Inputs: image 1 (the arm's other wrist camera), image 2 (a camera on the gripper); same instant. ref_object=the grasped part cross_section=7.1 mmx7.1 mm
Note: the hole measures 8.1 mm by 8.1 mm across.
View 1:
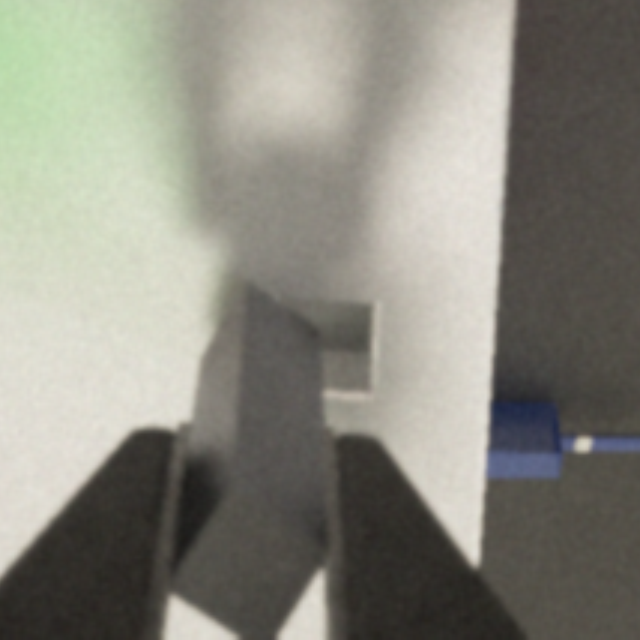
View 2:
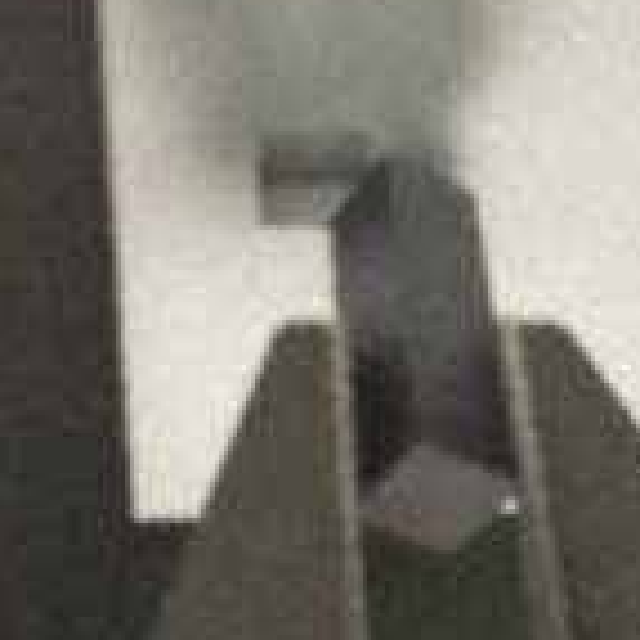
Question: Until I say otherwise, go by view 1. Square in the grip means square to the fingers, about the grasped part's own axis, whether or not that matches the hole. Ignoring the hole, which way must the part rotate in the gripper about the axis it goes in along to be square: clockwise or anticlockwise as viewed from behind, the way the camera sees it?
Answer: anticlockwise

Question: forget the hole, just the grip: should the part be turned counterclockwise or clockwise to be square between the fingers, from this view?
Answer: counterclockwise

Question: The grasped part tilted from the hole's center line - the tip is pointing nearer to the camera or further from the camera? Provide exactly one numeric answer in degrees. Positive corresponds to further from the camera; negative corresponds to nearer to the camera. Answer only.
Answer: 6

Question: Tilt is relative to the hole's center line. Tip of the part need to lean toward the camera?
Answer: Yes

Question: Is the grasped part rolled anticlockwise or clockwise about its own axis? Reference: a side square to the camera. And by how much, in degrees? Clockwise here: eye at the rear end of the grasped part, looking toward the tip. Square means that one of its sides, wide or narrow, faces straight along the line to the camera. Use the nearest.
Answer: clockwise, 30°

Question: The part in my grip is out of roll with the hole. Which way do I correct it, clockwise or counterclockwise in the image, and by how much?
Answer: Counterclockwise, by 30°.

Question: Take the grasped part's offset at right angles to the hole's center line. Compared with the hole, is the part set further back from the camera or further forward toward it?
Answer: Further forward

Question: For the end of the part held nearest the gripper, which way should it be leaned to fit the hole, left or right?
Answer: left

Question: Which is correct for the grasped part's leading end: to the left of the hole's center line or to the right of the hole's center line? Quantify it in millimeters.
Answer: left, 5 mm

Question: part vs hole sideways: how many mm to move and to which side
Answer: 5 mm, right
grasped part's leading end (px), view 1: (260, 342)
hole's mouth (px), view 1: (325, 347)
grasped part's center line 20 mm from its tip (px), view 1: (251, 522)
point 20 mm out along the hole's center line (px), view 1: (326, 558)
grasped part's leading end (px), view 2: (401, 207)
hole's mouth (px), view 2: (319, 181)
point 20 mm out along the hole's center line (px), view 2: (342, 387)
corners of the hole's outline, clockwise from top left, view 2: (258, 131), (383, 129), (377, 230), (258, 232)
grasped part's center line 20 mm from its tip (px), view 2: (428, 444)
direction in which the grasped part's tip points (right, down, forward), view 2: [0.00, -0.67, 0.74]
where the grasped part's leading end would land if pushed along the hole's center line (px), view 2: (399, 194)
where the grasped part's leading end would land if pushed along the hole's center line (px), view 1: (261, 331)
